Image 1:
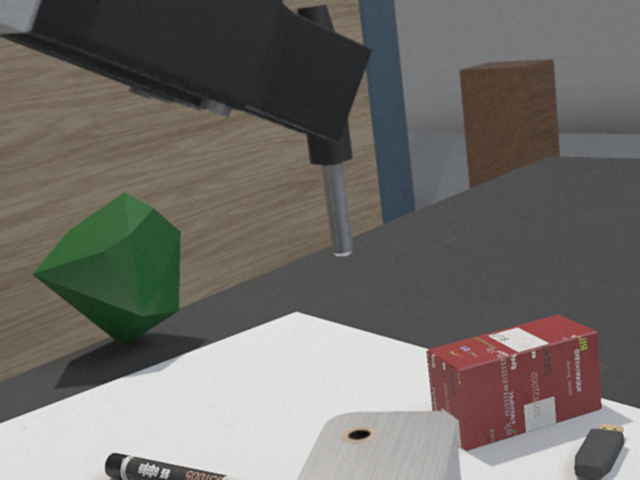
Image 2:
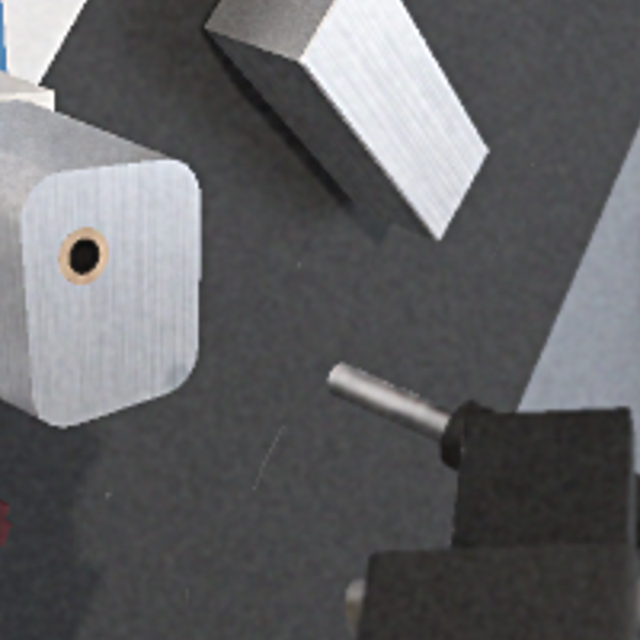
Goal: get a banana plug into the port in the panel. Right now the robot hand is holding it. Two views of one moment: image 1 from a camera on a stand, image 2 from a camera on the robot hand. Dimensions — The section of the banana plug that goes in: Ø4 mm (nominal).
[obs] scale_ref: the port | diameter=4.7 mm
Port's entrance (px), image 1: (359, 434)
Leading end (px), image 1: (343, 253)
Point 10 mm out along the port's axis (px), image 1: (353, 388)
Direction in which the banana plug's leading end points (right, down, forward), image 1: [0.13, 0.96, 0.24]
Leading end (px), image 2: (334, 377)
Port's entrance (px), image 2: (84, 256)
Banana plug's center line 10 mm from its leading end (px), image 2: (403, 408)
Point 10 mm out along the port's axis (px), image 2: (143, 283)
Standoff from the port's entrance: 38.4 mm
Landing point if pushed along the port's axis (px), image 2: (96, 268)
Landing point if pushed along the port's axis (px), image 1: (365, 439)
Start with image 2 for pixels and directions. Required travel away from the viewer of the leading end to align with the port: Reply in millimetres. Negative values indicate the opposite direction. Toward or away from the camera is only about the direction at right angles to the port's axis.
-2.5
